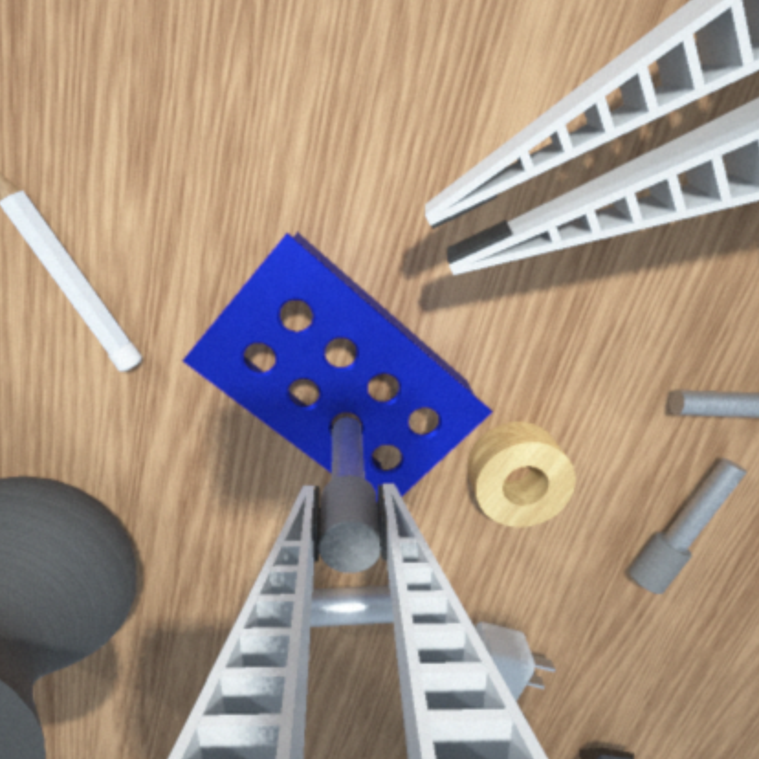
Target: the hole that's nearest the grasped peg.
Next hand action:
It's lined up and straight, so slide it straight in.
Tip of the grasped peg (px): (347, 430)
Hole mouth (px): (346, 427)
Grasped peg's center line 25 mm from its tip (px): (348, 462)
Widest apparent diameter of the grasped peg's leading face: 28 px
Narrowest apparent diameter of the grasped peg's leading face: 25 px
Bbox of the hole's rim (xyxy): [331, 414, 361, 441]
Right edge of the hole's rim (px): (361, 427)
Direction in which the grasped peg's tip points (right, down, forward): [0.00, -0.38, 0.93]
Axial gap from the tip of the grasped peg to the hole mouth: 2.3 mm
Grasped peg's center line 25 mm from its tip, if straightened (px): (348, 462)
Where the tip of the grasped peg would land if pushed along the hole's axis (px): (347, 427)
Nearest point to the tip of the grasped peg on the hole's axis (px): (346, 430)
